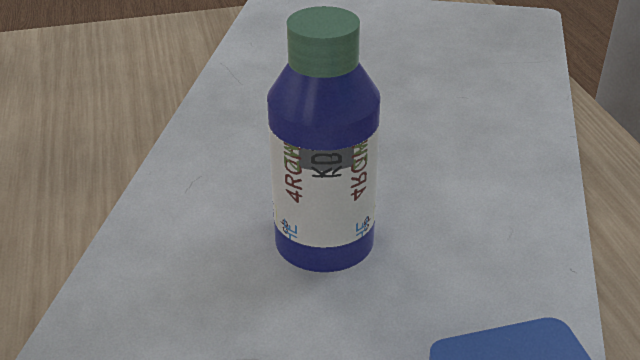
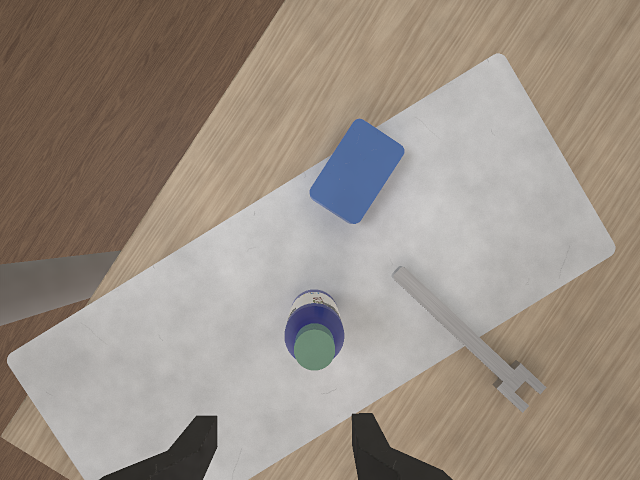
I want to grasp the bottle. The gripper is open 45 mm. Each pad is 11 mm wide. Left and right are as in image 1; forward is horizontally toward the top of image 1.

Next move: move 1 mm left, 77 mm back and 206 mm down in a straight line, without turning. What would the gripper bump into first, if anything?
Nothing
